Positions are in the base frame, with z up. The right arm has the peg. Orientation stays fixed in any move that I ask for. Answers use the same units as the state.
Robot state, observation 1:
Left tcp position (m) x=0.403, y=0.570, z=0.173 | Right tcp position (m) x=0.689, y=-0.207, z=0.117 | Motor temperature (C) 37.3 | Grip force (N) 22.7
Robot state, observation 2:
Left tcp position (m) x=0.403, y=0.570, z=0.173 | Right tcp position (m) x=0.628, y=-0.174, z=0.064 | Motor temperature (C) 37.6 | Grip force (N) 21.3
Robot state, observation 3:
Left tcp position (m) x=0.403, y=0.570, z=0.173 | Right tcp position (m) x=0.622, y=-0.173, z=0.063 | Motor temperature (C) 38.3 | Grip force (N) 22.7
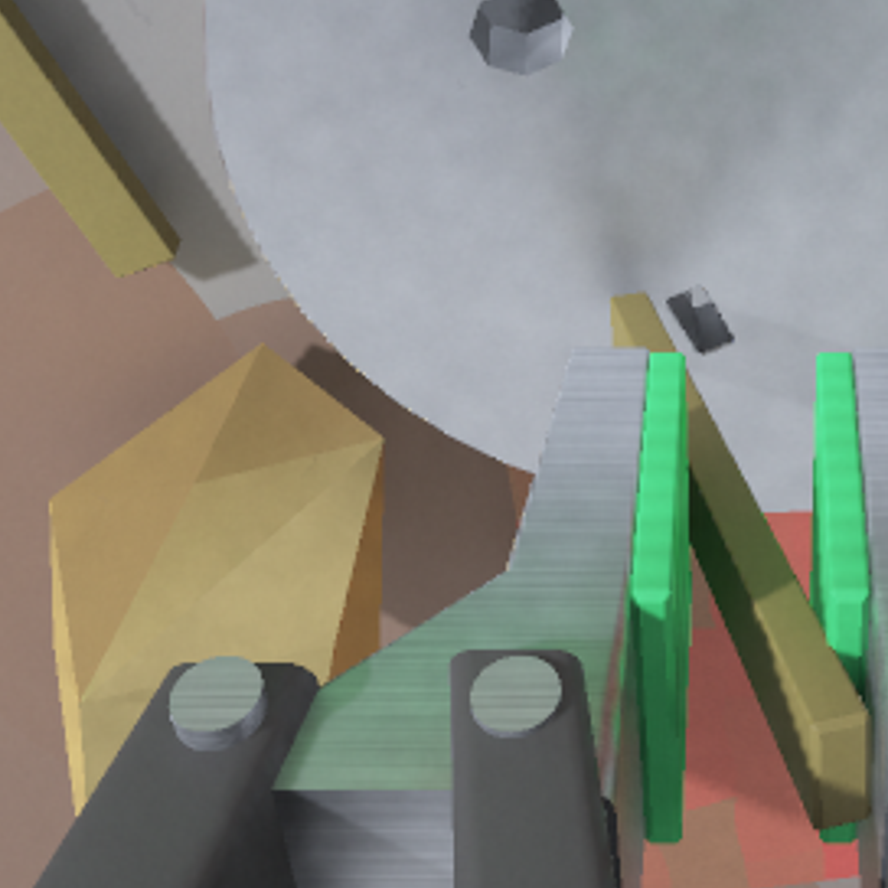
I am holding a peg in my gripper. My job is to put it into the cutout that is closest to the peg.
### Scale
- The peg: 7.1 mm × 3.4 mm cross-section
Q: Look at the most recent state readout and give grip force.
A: 22.7 N
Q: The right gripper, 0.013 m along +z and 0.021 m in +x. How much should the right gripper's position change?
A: x=0.021, y=0.000, z=0.013
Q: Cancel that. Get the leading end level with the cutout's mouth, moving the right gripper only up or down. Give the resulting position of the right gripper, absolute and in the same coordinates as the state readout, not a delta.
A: x=0.622, y=-0.173, z=0.059
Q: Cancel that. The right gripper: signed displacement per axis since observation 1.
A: x=-0.067, y=0.034, z=-0.054
